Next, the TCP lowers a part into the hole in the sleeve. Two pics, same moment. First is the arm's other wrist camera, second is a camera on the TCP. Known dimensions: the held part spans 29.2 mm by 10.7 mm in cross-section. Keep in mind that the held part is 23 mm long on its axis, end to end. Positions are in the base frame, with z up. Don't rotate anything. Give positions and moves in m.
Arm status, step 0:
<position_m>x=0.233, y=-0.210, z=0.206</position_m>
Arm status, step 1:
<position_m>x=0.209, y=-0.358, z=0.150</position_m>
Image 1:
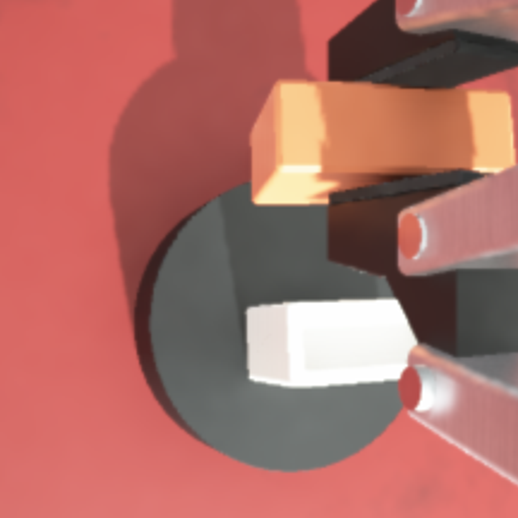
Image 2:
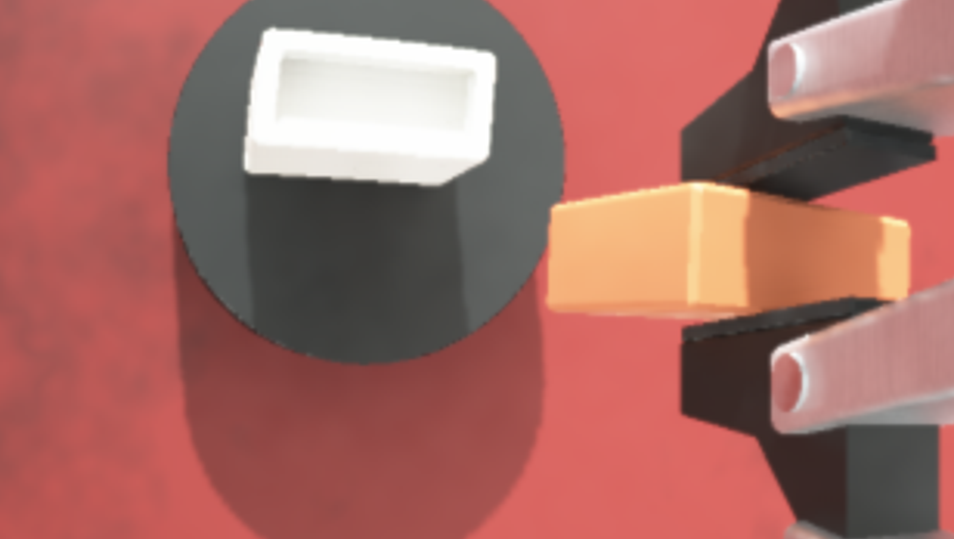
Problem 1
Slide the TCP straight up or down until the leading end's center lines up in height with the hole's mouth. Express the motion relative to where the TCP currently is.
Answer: x=0.000, y=0.000, z=-0.045
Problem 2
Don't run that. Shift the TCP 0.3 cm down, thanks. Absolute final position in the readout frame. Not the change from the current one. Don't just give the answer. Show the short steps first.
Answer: Now at x=0.209, y=-0.358, z=0.150
Move by x=0.000, y=0.000, z=-0.003
x: 0.209 + 0.000 = 0.209
y: -0.358 + 0.000 = -0.358
z: 0.150 - 0.003 = 0.147
Answer: x=0.209, y=-0.358, z=0.147
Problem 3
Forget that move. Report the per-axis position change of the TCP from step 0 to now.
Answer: x=-0.024, y=-0.148, z=-0.056
